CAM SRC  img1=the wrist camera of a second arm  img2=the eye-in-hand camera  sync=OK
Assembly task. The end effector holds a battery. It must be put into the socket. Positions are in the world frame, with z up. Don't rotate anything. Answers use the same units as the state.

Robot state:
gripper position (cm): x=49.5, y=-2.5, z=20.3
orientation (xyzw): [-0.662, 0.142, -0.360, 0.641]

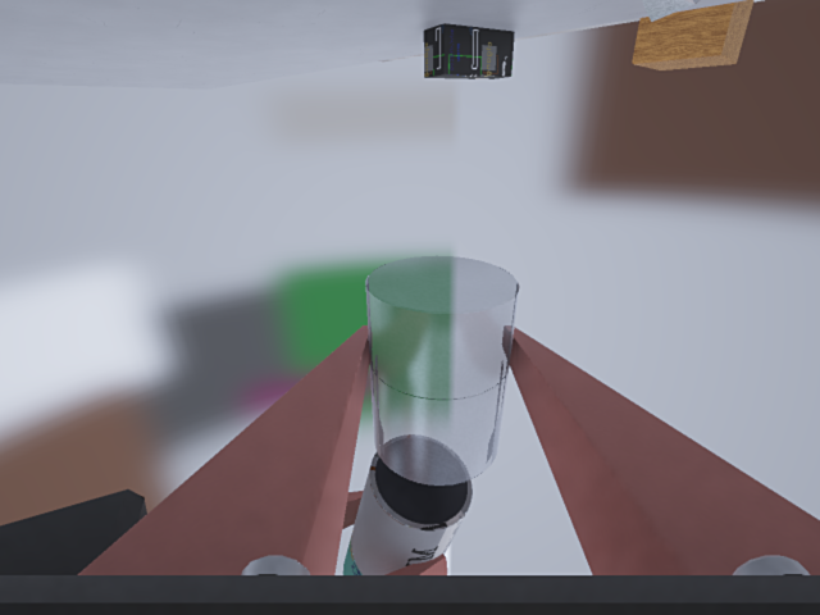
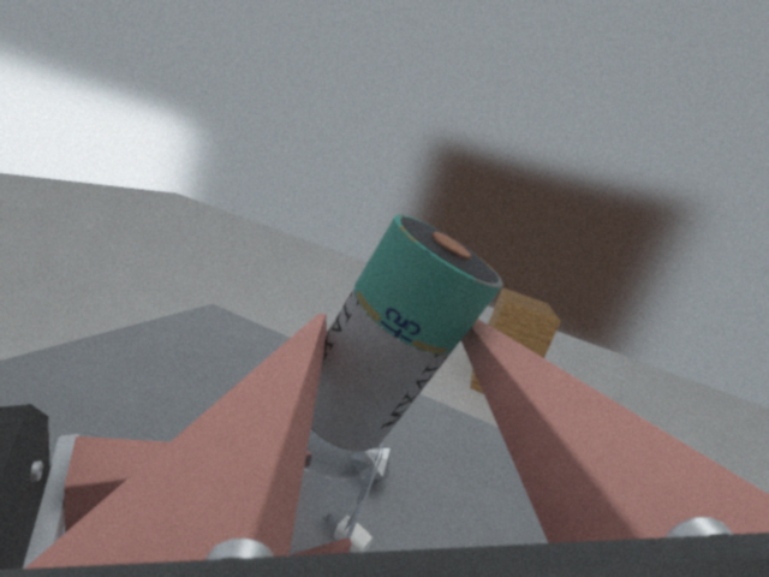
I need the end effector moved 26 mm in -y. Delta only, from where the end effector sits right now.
x=0.0, y=-2.6, z=0.0
